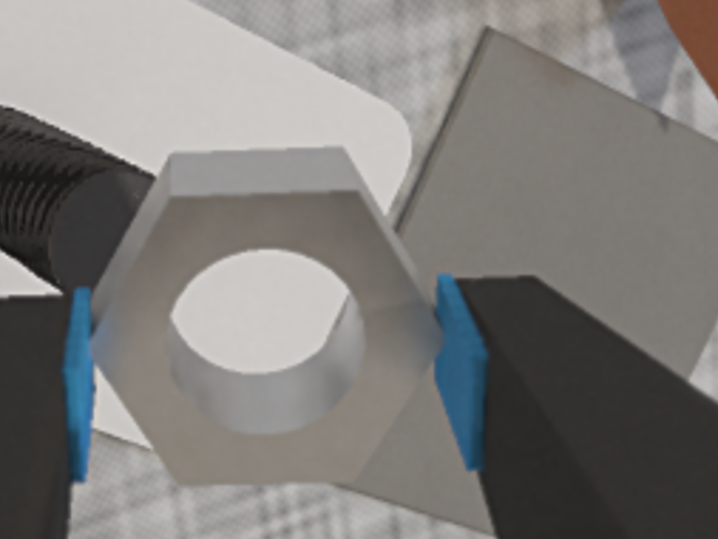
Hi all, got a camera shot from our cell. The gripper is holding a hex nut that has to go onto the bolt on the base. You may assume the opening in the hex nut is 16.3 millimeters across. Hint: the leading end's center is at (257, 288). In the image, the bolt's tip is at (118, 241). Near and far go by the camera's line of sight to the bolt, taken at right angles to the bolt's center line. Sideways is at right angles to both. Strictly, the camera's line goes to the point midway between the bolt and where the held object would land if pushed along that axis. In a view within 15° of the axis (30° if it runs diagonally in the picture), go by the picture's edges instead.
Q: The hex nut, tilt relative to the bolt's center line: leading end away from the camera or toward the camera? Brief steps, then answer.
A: Leading end at (257, 288)
10 mm back along its center line: (262, 328)
If it were straight, that would be at (313, 319)
The difference has a component of 33.1 px toward the camera
At about 9.87 px/mm, that's 33.1 / 9.87 = 3.4 mm
Its tail end leans asin(3.4 / 10) = 20° that way, so its leading end points away from the camera
So: away

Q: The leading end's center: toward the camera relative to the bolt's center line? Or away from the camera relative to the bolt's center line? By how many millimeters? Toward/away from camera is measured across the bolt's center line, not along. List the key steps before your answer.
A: Leading end at (257, 288), bolt at (118, 241)
Gap along the axis ≈ 30.8 mm
Pushed straight on, it lands at (118, 212)
Its miss has a component of 14.7 px toward the camera
Scale that way ≈ 8.45 px/mm
Offset = 14.7 / 8.45 = 1.7 mm
So: toward, 1.7 mm

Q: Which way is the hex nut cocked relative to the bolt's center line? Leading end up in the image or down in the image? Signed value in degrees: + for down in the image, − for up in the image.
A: -16

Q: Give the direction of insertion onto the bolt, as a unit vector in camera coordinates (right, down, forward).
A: [-0.37, -0.33, 0.87]

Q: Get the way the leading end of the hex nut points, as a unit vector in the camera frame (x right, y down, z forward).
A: [0.06, -0.41, 0.91]
